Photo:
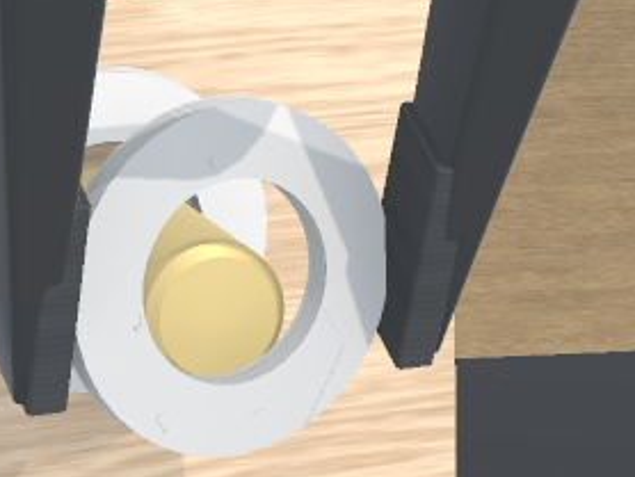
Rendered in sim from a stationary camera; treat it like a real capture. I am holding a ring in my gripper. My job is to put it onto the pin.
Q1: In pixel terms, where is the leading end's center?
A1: (218, 274)

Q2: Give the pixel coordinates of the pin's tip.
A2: (219, 317)

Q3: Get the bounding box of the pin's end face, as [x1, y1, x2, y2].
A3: [159, 256, 277, 378]

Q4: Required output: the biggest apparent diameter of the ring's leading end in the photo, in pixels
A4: 359 px

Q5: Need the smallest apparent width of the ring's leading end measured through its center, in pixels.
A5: 303 px

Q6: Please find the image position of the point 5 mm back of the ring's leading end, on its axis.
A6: (233, 281)

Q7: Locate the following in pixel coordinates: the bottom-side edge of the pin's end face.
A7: (222, 377)

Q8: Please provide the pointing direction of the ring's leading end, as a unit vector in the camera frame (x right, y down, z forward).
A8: [-0.58, -0.36, 0.73]

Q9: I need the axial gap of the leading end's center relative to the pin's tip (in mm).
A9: 7.2 mm

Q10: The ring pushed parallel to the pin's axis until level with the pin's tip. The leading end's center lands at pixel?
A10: (204, 263)

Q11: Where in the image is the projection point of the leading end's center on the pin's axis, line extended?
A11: (233, 328)

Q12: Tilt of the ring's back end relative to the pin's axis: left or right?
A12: Right

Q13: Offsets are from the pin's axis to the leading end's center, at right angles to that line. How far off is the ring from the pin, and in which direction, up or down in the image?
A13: 9.9 mm up
